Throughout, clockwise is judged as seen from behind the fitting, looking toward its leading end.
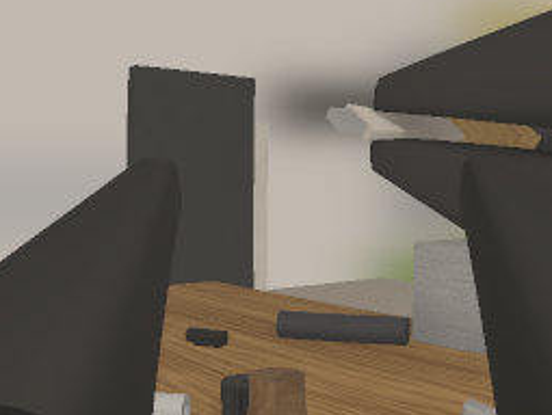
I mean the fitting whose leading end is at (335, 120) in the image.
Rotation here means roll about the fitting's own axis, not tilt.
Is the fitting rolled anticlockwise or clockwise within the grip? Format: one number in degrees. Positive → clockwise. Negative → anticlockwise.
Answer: -29
